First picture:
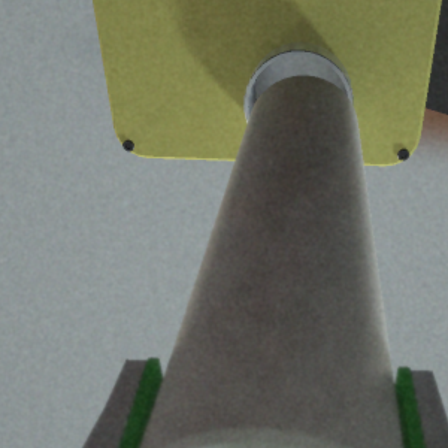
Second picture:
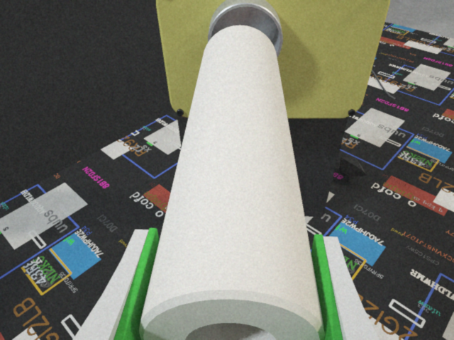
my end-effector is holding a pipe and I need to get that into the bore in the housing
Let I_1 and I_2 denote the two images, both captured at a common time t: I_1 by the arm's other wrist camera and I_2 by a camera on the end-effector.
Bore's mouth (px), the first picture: (298, 108)
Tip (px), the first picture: (302, 131)
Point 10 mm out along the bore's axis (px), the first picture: (296, 117)
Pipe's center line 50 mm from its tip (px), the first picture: (295, 215)
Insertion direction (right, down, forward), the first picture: [0.09, -0.54, 0.84]
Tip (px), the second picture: (239, 63)
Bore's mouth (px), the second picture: (245, 42)
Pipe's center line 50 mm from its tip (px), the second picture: (237, 125)
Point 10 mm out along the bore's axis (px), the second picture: (245, 51)
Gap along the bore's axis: 22.5 mm
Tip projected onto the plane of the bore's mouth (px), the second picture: (239, 42)
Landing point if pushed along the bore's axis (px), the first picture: (305, 108)

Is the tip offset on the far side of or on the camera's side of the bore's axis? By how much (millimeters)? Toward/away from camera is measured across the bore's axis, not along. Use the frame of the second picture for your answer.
Camera's side, 0.1 mm

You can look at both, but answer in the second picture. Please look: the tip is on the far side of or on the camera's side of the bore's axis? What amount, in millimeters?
Camera's side, 0.1 mm

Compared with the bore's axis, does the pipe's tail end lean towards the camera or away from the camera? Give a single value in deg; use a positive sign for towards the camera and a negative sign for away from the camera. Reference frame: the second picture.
2

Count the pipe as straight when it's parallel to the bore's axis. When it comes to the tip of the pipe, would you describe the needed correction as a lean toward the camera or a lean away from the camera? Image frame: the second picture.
Toward

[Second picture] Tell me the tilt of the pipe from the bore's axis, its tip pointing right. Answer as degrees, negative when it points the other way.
1

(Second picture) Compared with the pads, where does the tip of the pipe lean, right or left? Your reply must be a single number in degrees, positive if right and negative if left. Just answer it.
-1
